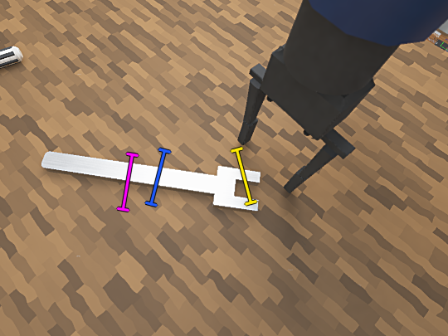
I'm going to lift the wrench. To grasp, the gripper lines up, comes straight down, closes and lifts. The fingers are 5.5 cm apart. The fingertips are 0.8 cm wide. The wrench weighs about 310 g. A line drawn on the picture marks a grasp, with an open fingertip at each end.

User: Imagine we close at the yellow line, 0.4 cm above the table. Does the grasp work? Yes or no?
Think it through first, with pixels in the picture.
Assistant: Open fingertips: [236, 149] and [250, 202]
Way in: a finger hits the wrench at [258, 201].
Answer: No
